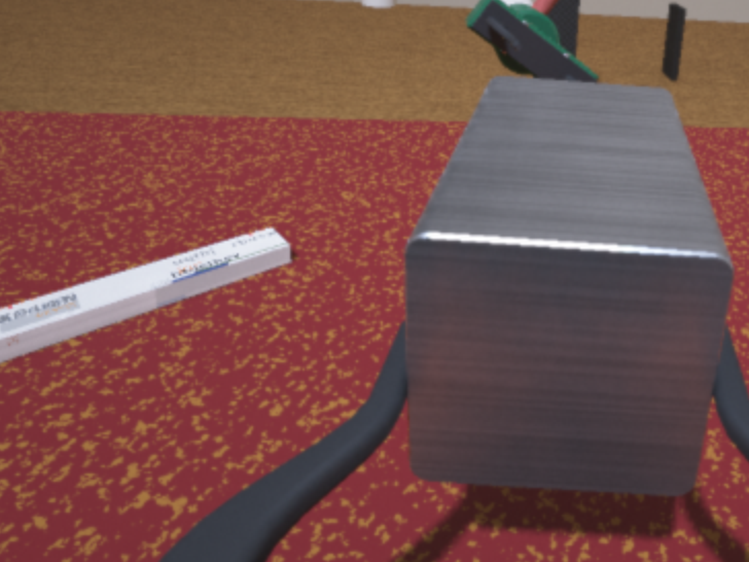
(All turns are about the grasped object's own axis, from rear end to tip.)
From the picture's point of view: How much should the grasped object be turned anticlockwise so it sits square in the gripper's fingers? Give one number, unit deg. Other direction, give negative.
4.6
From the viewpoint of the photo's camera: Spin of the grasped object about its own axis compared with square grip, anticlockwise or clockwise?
clockwise
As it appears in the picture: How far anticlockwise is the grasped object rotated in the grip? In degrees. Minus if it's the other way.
-4.6
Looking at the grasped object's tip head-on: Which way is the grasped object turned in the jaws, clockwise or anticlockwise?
anticlockwise
